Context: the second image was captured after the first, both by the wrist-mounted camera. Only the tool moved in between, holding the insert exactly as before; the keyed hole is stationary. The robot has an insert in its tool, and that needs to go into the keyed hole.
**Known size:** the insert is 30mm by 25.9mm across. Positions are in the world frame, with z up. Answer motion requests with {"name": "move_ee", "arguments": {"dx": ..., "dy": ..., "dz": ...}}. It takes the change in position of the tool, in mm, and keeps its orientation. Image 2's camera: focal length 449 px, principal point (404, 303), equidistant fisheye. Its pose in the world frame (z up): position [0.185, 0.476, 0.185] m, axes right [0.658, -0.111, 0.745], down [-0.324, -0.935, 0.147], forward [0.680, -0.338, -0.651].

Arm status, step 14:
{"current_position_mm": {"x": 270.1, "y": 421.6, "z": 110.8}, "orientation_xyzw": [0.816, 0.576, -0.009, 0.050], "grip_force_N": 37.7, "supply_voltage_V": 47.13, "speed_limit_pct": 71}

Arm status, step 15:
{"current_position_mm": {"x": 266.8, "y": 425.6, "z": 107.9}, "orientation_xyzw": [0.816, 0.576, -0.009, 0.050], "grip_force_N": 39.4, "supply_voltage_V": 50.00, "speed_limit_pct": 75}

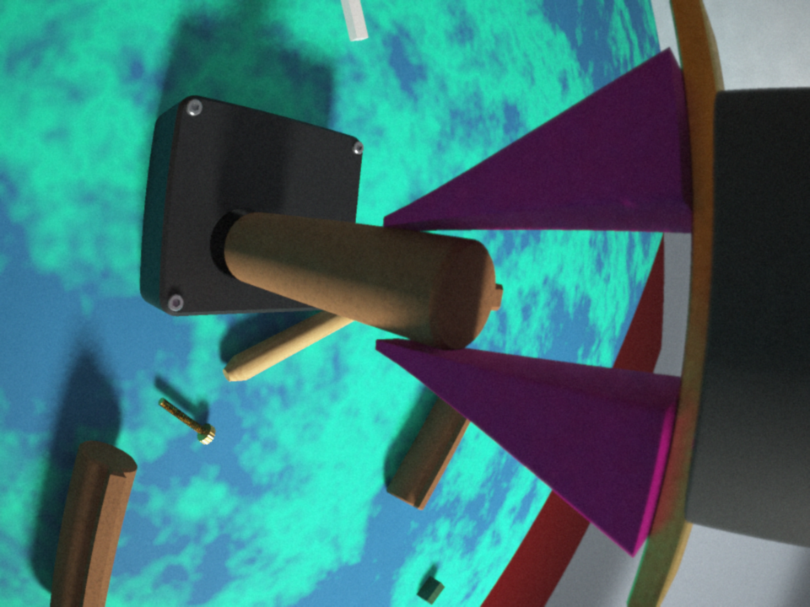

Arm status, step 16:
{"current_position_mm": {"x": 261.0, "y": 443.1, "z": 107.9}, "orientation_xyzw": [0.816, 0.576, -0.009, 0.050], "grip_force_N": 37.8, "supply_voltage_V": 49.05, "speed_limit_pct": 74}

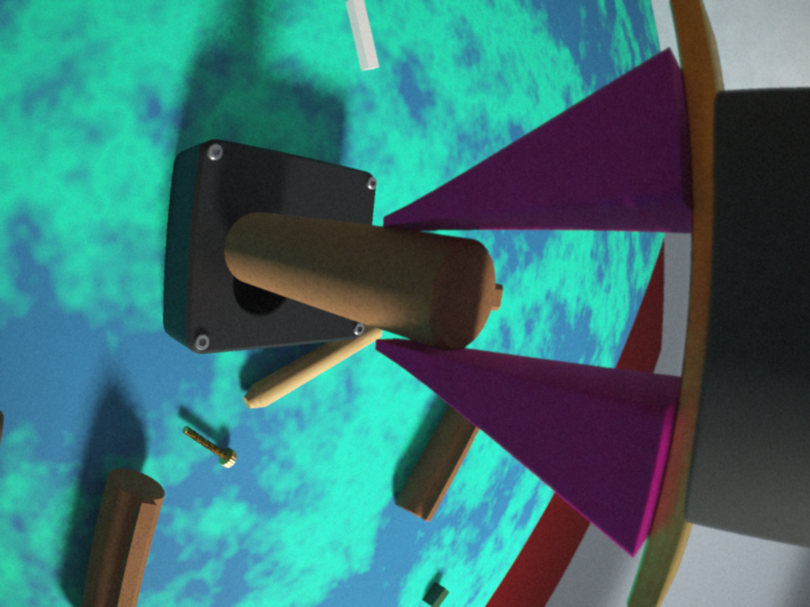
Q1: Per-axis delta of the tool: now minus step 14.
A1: {"x": -9.1, "y": 21.5, "z": -2.9}
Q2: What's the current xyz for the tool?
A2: {"x": 261.0, "y": 443.1, "z": 107.9}
